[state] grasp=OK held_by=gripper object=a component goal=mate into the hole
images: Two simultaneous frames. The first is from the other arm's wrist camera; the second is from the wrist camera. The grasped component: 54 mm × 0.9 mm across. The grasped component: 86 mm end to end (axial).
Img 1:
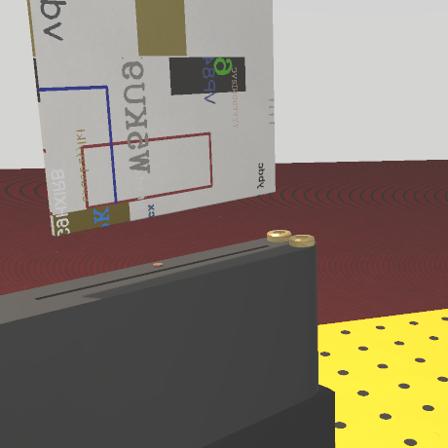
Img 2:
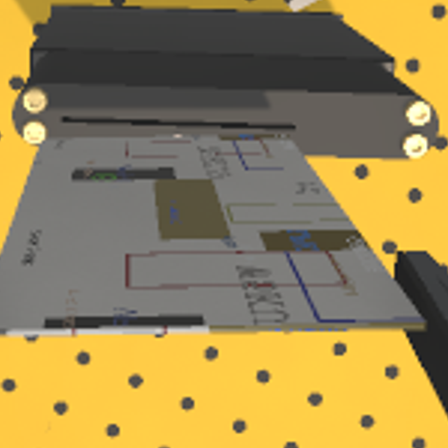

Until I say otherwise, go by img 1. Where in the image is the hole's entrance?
(167, 268)
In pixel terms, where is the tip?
(178, 211)
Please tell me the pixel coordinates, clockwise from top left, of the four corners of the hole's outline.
(39, 297), (263, 246), (267, 247), (43, 298)
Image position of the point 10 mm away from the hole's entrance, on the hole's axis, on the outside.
(164, 220)
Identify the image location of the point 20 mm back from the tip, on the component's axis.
(173, 110)
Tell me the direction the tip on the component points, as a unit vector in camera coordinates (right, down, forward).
[-0.02, 0.96, 0.29]
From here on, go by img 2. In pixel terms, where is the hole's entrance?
(178, 123)
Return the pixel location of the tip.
(164, 138)
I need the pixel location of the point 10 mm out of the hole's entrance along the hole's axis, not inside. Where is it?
(180, 136)
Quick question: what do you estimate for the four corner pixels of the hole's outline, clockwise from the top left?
(66, 117), (291, 124), (291, 130), (65, 122)
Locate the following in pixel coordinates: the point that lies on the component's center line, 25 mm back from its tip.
(170, 173)
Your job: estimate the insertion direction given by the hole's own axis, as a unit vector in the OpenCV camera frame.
[0.02, -0.18, 0.98]
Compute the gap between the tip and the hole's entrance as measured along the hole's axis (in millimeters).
11.4
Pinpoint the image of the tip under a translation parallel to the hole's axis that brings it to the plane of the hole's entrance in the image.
(162, 123)
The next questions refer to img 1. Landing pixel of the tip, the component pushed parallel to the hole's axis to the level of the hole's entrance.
(182, 265)
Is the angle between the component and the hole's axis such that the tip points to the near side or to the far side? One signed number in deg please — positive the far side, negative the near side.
2
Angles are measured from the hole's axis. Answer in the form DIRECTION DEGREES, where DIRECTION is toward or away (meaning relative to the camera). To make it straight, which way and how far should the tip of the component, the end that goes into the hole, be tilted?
toward 2
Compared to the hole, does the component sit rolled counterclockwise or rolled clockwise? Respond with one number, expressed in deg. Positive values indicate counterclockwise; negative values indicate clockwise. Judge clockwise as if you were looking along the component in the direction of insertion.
3
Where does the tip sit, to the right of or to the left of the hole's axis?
right
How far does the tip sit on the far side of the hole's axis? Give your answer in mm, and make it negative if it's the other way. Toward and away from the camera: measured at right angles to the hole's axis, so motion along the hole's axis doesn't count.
2.1
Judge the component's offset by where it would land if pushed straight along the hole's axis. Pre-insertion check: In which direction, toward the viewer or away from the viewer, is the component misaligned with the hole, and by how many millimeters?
Away from the viewer, 2.1 mm
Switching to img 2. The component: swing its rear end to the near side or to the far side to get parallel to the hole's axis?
far side
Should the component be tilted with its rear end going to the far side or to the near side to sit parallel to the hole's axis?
far side
